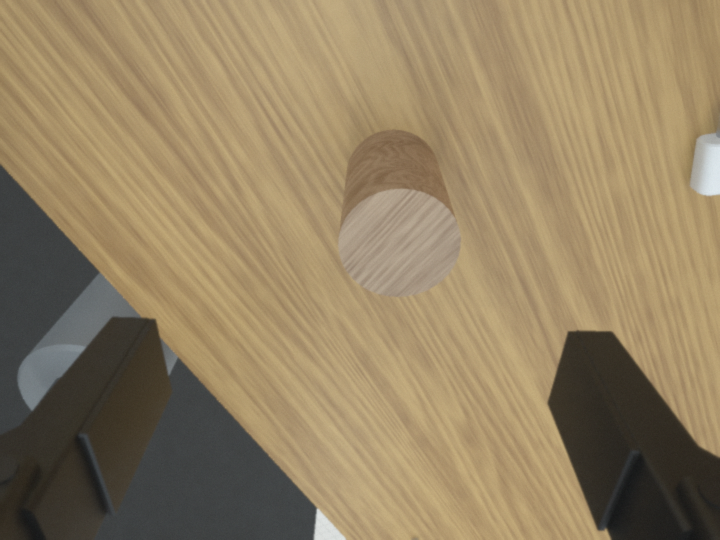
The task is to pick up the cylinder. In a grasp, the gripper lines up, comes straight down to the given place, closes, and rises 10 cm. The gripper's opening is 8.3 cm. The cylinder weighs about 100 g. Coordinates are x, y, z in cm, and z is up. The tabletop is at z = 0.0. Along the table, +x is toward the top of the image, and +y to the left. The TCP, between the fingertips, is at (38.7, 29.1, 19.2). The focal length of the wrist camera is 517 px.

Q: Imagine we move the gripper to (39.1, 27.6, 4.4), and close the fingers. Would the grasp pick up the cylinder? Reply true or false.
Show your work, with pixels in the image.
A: Open fingertips: (309, 134) and (493, 139)
Their height above the table: 4.4 cm
Way in: clear.
The fingers overlap it by 3.9 cm from their tips.
They meet a corner or a slope.
That's too steep for friction to hold.
Answer: false

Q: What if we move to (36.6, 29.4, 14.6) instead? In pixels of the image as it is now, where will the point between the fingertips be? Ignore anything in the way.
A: (354, 315)

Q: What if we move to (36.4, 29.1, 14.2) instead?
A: (363, 313)

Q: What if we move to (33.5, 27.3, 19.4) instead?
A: (430, 522)

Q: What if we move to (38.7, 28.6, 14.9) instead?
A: (382, 260)
